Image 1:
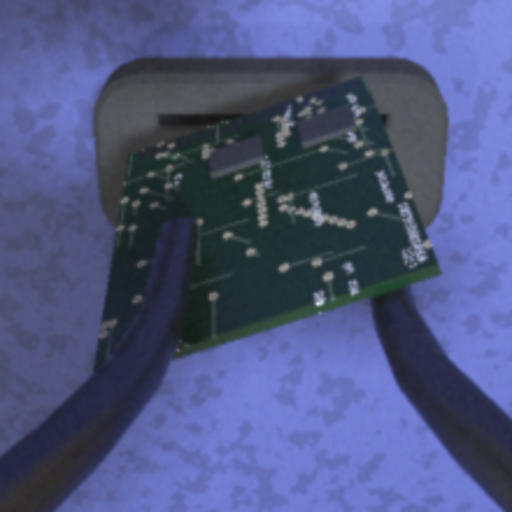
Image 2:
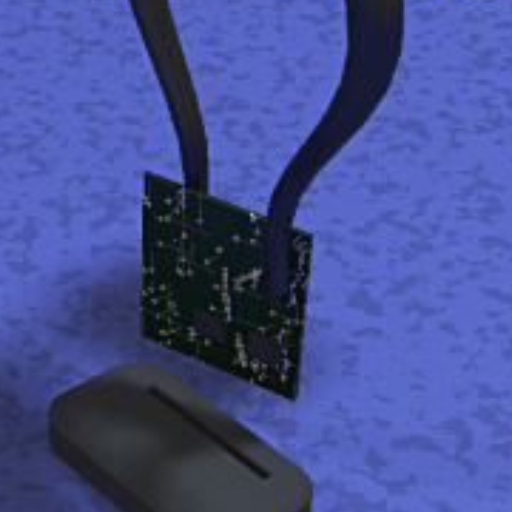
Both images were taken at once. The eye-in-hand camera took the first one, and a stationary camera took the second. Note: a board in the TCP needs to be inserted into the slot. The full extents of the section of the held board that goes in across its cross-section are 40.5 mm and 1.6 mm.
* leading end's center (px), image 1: (246, 118)
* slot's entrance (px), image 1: (272, 121)
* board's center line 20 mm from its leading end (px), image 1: (252, 185)
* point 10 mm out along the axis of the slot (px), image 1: (272, 146)
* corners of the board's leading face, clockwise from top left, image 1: (129, 153), (363, 74), (365, 82), (133, 161)
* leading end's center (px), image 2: (217, 366)
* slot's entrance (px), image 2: (206, 429)
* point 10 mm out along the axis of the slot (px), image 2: (207, 395)
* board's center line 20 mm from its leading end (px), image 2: (221, 302)
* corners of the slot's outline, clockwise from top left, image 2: (145, 387), (152, 383), (271, 473), (263, 478)
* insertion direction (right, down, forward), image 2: [0.03, 0.81, 0.58]
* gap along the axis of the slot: 13 mm
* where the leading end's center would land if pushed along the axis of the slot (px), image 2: (215, 409)
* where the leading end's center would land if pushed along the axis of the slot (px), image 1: (249, 88)

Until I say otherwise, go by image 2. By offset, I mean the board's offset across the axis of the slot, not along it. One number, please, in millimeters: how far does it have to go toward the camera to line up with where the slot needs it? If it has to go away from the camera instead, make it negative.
+7 mm

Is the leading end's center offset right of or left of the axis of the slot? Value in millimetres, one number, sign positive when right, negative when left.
2

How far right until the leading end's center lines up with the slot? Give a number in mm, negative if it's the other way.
-2

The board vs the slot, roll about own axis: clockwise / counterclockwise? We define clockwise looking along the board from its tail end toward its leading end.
counterclockwise

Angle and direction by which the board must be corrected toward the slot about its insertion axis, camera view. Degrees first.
19° clockwise

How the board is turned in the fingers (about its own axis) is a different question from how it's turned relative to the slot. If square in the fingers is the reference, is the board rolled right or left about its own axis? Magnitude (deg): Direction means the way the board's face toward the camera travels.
19° right

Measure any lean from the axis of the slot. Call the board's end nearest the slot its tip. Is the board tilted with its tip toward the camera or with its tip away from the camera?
It's tilted 6° with its tip away from the camera.

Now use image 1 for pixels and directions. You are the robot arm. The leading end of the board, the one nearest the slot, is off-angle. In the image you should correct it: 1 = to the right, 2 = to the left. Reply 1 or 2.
1

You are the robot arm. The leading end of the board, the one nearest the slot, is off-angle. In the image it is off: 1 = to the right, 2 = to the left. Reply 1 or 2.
2
